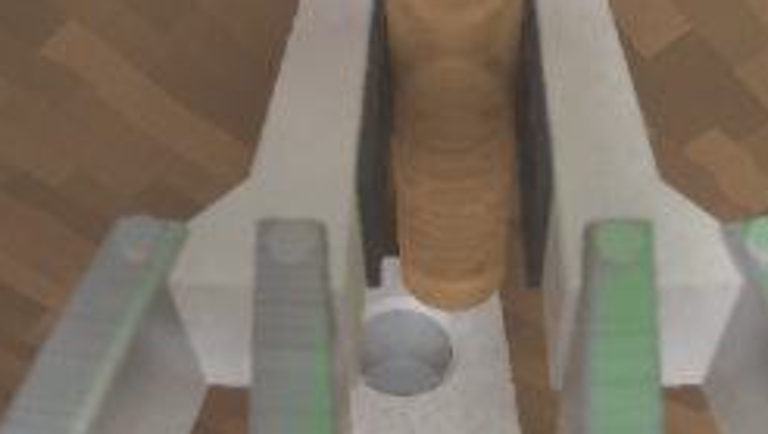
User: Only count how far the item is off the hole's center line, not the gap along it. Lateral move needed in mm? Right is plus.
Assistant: -8.0 mm

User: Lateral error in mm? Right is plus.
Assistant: 8.0 mm

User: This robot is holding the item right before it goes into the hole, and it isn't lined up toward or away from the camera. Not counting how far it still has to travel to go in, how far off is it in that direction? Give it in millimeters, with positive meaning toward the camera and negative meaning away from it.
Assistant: -4.3 mm

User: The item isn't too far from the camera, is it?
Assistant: Yes, it is.

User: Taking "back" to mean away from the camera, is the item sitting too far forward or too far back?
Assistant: too far back

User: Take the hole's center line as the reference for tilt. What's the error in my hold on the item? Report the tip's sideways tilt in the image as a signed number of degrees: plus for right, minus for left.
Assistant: 3°

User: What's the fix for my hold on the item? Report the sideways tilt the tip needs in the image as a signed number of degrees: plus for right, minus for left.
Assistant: -3°

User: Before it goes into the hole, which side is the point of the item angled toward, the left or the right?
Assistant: It's angled toward the right.
